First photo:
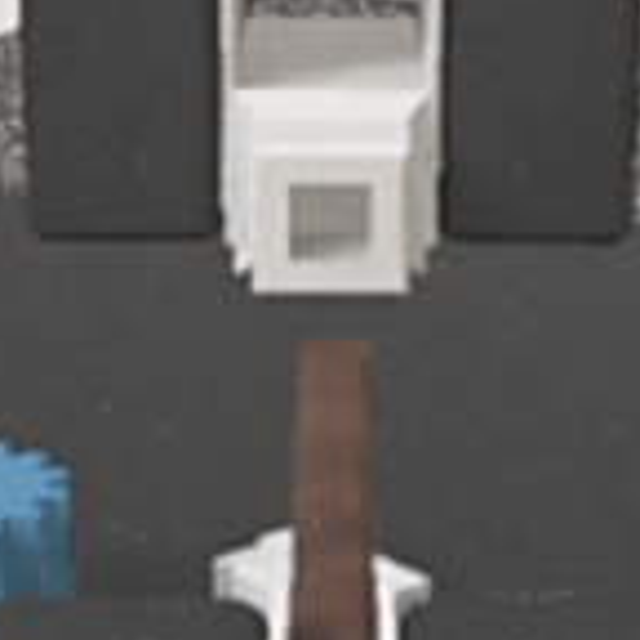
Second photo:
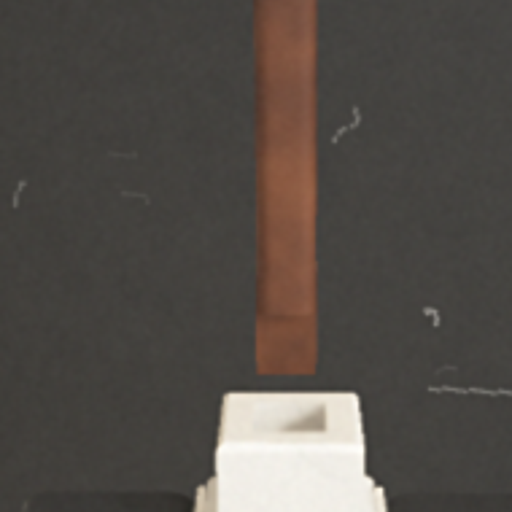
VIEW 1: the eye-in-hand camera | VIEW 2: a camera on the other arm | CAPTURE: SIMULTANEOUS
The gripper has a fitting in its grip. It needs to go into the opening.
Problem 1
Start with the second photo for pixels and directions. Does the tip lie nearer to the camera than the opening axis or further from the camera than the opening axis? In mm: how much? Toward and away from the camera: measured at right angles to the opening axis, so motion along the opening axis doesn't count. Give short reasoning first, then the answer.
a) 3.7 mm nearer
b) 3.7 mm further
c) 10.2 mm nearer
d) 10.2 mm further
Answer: The second photo: tip at (286, 364), opening at (290, 417)
The first photo: tip at (334, 370), opening at (330, 223)
Let g be the gap along the axis, d the offset away from the second photo's camera, and s the offset to the right in the second photo
s ≈ -0.3 mm
In the second photo it looks 4.2 mm out along the axis: 0.92 g + 0.4 d = 4.2
In the first photo it looks 9.7 mm out along the axis: 0.33 g + 0.95 d + 0.01 s = 9.7
Solving: g = 0.1 mm, d = 10.2 mm
Final answer: d
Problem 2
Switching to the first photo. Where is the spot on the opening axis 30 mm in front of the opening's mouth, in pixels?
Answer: (327, 418)
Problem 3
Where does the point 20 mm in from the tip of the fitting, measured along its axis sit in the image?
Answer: (333, 508)
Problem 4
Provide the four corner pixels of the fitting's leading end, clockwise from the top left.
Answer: (299, 338), (369, 338), (369, 403), (300, 402)
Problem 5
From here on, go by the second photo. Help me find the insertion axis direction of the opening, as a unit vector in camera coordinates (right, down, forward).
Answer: [0.01, 0.88, 0.47]
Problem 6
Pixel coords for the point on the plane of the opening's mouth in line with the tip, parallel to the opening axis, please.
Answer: (286, 366)
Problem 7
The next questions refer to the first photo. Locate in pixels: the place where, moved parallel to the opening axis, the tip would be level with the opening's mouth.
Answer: (334, 369)
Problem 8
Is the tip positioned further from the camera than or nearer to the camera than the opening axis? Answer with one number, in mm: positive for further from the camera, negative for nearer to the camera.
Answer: 10.2
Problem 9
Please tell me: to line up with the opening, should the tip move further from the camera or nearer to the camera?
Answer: Nearer
